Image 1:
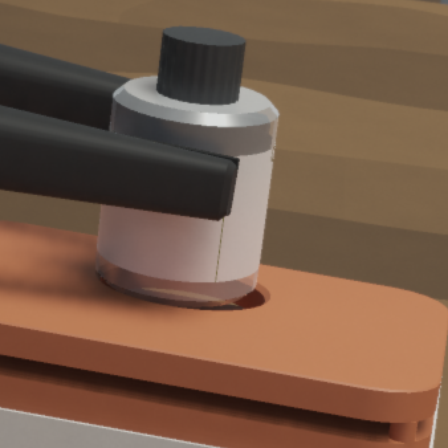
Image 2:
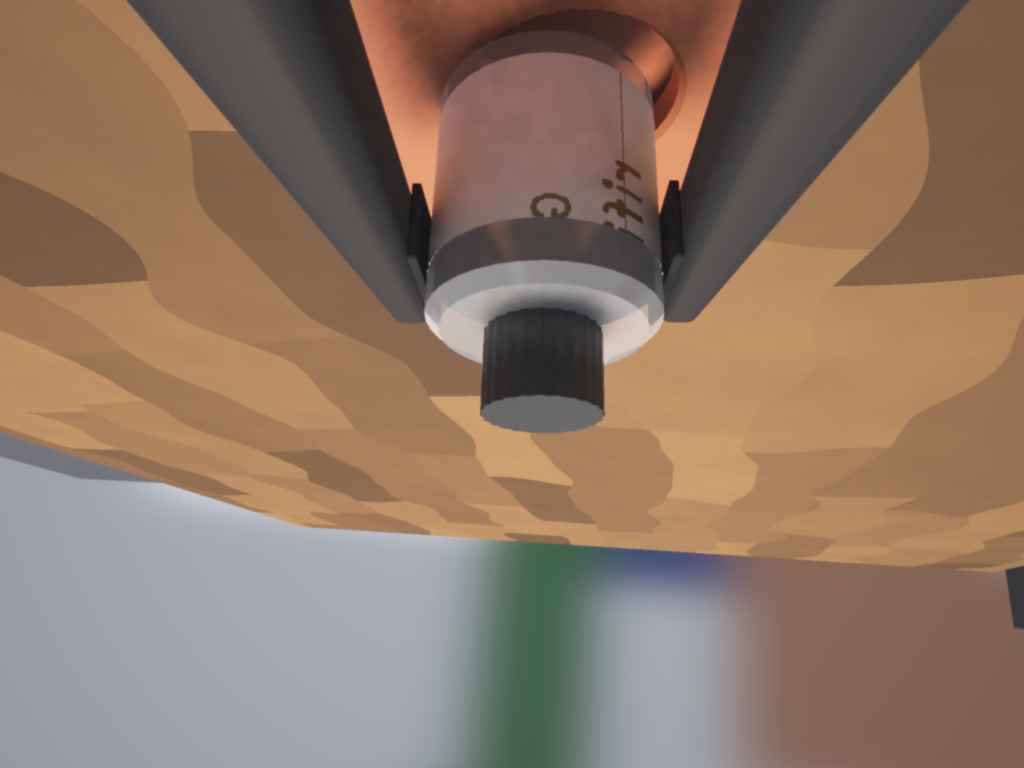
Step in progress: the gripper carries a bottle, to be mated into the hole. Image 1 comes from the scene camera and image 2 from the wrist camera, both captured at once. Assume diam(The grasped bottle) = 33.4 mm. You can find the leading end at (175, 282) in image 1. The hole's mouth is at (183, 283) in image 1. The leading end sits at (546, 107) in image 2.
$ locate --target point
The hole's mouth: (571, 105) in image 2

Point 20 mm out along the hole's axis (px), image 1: (196, 190)
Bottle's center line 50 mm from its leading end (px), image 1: (203, 45)
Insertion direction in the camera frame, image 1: [-0.15, 0.96, 0.23]
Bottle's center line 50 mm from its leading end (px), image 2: (542, 402)
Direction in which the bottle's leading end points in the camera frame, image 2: [0.03, -0.94, 0.35]
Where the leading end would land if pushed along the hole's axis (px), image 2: (545, 101)
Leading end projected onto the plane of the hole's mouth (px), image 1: (174, 287)

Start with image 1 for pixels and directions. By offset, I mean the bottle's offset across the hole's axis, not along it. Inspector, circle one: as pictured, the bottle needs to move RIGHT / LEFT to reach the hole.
Right

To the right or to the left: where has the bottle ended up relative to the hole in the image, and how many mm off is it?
To the left, 1.8 mm

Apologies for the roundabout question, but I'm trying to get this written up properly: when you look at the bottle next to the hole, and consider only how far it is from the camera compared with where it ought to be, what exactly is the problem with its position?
It's too close to the camera

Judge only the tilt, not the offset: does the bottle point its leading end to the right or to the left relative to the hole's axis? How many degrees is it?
Right, 1 degree

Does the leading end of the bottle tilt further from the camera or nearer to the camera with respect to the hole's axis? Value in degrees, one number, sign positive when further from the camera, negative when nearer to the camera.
4

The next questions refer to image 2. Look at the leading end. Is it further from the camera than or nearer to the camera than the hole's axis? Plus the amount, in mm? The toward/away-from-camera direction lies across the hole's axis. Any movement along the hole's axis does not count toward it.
Nearer, 1.5 mm

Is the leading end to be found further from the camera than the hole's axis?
No
